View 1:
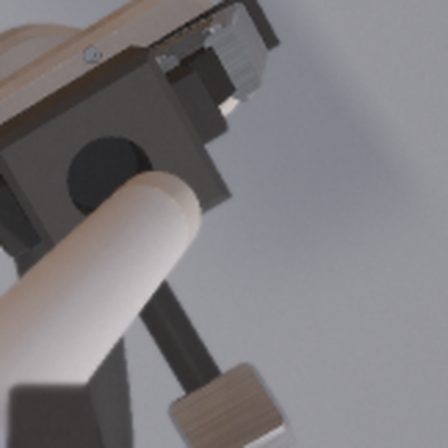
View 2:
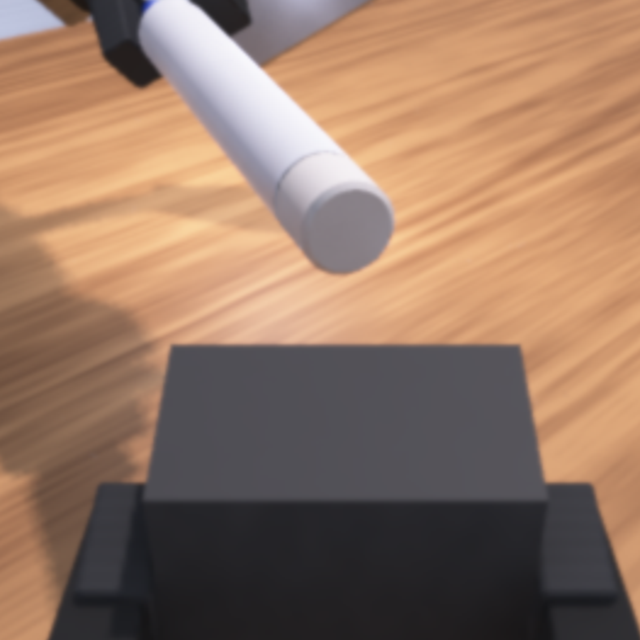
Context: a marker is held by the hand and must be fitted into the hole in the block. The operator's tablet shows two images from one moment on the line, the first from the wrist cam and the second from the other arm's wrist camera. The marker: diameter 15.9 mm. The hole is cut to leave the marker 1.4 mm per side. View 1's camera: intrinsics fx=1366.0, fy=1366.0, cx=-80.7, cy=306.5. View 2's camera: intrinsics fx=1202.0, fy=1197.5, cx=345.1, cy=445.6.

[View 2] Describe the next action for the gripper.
Swing the marker's back end 21° right and 7° closer to the camera, pivoting on its leading end. Move the marker 1.6 mm left. Then guide it straight in.
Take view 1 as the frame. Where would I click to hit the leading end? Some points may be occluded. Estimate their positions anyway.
(157, 213)
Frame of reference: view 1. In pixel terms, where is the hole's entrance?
(110, 179)
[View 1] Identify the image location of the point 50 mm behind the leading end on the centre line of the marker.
(87, 289)
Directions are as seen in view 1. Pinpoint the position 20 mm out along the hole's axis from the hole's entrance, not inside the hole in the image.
(124, 192)
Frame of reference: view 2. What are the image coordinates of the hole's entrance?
(338, 443)
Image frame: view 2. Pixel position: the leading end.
(350, 231)
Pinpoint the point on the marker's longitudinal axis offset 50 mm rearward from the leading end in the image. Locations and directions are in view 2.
(255, 125)
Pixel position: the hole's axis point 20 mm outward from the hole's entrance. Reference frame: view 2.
(339, 347)
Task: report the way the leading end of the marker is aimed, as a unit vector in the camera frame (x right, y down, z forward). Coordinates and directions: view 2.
[0.35, 0.54, -0.77]
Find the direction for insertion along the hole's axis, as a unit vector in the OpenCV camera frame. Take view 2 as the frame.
[0.00, 0.67, -0.74]
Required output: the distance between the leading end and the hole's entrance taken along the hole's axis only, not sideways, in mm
48.7 mm
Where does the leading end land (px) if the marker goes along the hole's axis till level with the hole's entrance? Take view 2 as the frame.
(351, 437)
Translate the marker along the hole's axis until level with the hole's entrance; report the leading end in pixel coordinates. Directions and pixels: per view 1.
(119, 180)
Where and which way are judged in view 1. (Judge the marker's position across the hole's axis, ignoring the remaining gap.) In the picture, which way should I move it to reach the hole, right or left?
left
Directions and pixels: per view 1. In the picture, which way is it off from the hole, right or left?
right
